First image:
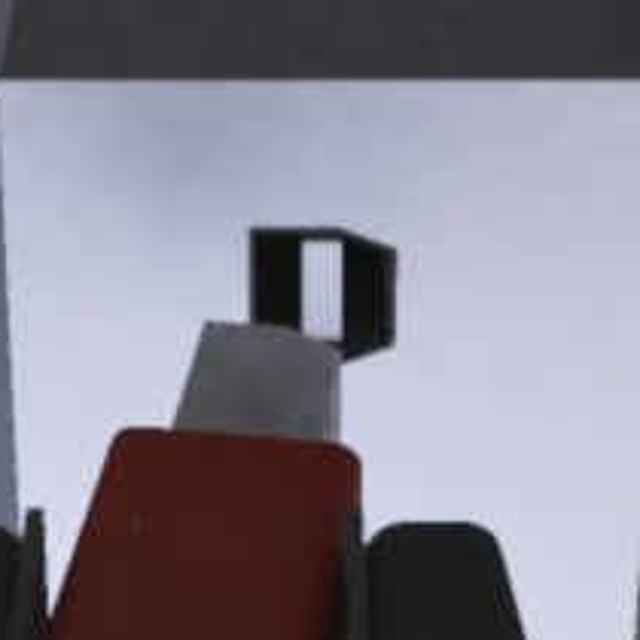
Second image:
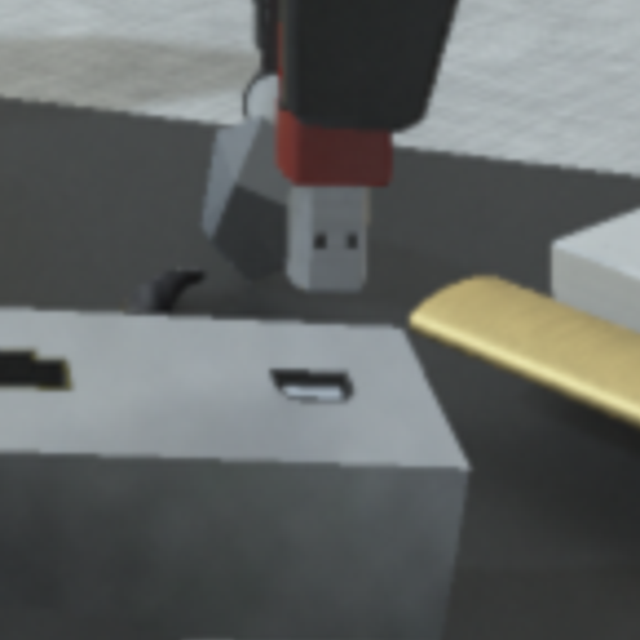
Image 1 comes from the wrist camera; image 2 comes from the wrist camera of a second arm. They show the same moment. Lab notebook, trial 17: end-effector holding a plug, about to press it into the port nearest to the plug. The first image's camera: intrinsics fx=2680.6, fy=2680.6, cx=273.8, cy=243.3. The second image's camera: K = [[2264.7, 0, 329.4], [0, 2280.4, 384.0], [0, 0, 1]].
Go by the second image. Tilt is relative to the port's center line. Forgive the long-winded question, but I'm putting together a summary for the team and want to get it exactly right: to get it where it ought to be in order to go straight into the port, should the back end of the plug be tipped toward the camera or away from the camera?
Toward

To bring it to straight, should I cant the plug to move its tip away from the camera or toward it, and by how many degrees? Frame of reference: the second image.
Tip away from the camera, 8°

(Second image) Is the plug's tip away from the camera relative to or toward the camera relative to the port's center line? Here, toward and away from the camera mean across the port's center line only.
Away

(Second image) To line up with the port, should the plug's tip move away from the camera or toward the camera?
Toward

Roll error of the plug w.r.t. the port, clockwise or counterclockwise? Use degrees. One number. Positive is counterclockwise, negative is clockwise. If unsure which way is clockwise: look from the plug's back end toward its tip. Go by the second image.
0

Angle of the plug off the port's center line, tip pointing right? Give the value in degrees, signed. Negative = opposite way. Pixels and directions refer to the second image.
5

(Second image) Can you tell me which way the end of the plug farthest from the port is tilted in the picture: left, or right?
Left
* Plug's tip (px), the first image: (274, 385)
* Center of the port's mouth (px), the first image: (322, 298)
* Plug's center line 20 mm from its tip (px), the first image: (211, 620)
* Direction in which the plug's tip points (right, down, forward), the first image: [0.15, -0.51, 0.85]
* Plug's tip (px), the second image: (328, 284)
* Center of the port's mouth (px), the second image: (313, 385)
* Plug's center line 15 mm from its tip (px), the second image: (333, 149)
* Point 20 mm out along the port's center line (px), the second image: (335, 216)
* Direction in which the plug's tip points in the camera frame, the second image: [-0.04, 0.96, 0.27]
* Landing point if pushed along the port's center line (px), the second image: (316, 375)
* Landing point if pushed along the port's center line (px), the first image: (274, 286)
